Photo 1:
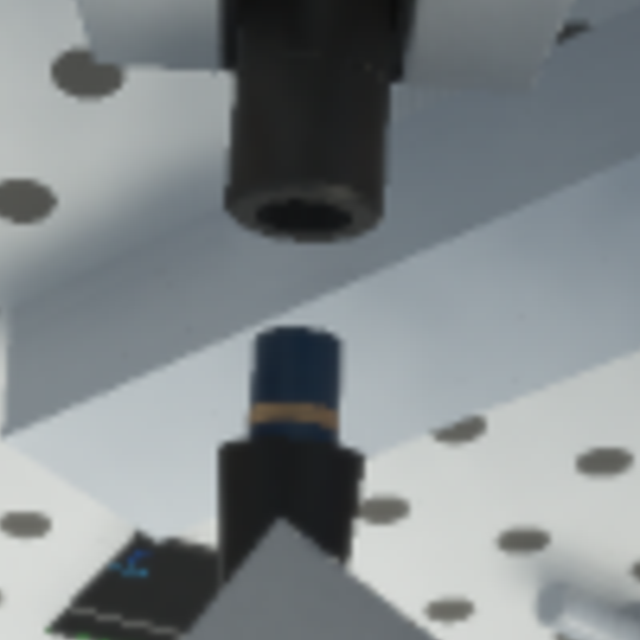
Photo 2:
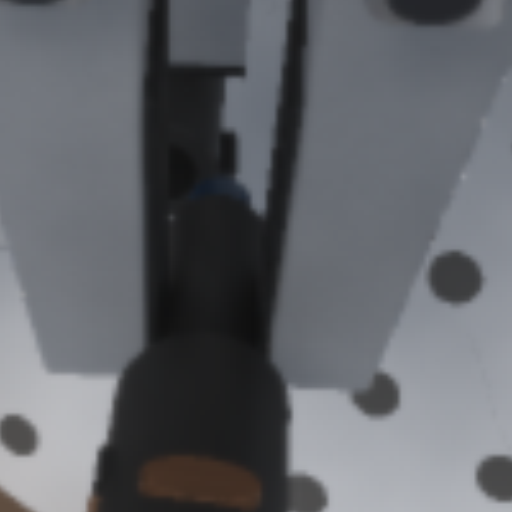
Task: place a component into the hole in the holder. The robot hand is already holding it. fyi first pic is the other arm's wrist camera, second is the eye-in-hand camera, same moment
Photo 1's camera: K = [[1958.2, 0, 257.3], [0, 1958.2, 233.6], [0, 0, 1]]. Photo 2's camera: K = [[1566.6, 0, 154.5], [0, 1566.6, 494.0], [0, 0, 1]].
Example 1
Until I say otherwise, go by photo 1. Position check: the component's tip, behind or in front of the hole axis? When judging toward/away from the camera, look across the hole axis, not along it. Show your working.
Photo 1: tip at (298, 339), hole at (303, 217)
Photo 2: tip at (220, 203), hole at (165, 172)
Let g be the gap along the axis, d the offset away from photo 1's camera, and s the offset to the right in photo 1
s ≈ 0.2 mm
In photo 1 it looks 7.6 mm out along the axis: 0.94 g + 0.35 d = 7.6
In photo 2 it looks 5.4 mm across the axis (right is positive): 0.99 d - 0.1 s = 5.4
Solving: g = 6.0 mm, d = 5.5 mm
Answer: Behind
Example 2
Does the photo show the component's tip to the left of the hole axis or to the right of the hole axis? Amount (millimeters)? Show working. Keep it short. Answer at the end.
Tip at (298, 339), hole at (303, 217)
Gap along the axis ≈ 6.1 mm
Pushed straight in, it lands at (305, 247)
Its miss has a component of 3.6 px to the right
Scale that way ≈ 16.14 px/mm
Offset = 3.6 / 16.14 = 0.2 mm
Answer: 0.2 mm right
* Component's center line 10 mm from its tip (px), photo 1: (288, 497)
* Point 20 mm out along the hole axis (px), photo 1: (281, 544)
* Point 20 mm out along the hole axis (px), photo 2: (149, 276)
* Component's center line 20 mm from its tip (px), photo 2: (210, 315)
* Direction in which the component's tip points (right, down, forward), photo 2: [0.08, -0.60, 0.80]
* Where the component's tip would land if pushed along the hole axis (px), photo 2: (223, 174)
